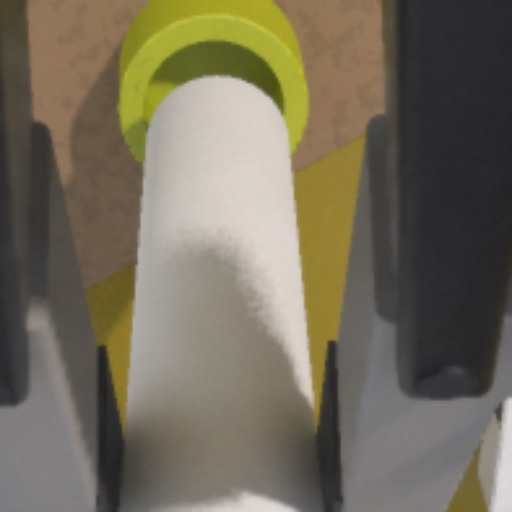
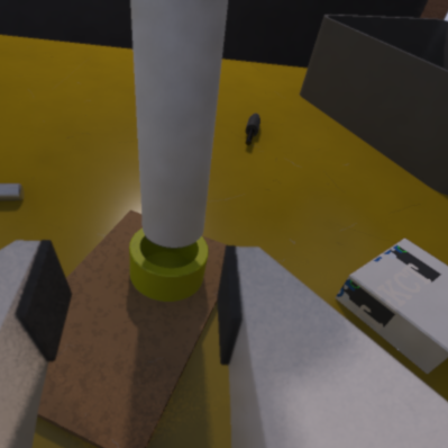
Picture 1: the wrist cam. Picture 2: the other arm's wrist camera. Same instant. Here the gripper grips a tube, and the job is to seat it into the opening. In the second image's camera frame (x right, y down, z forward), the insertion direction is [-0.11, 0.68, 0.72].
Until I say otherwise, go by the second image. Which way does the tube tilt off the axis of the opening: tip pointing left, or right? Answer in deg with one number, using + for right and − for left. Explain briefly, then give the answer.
Tip at x=173, y=226
50 mm back along its center line: x=177, y=67
If it were straight, that would be at x=188, y=69
The difference has a component of 11.4 px left
At about 4.08 px/mm, that's 11.4 / 4.08 = 2.8 mm
Its back end leans asin(2.8 / 50) = 3° that way, so its tip points right
Answer: +3
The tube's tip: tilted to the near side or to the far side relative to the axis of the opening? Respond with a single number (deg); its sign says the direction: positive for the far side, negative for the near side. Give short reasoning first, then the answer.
Tip at x=173, y=226
50 mm back along its center line: x=177, y=67
If it were straight, that would be at x=188, y=69
The difference has a component of 0.9 px to the far side
At about 1.38 px/mm, that's 0.9 / 1.38 = 0.7 mm
Its back end leans asin(0.7 / 50) = 1° that way, so its tip points to the near side
Answer: -1
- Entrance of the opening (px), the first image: x=213, y=110
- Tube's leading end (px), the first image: x=217, y=146
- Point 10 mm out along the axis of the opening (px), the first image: x=216, y=140
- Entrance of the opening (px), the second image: x=169, y=246
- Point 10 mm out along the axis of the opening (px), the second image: x=171, y=225
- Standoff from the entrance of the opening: 10.1 mm
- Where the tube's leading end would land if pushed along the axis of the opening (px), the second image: x=171, y=248
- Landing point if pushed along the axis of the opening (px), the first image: x=215, y=116
